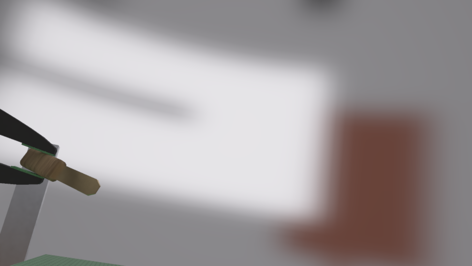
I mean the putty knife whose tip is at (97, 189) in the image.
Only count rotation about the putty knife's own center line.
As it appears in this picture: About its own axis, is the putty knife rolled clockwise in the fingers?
yes

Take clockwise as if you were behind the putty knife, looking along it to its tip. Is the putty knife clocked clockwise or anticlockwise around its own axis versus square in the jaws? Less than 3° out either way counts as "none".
anticlockwise

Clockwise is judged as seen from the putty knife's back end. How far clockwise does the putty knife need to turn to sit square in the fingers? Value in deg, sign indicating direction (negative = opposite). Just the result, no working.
13
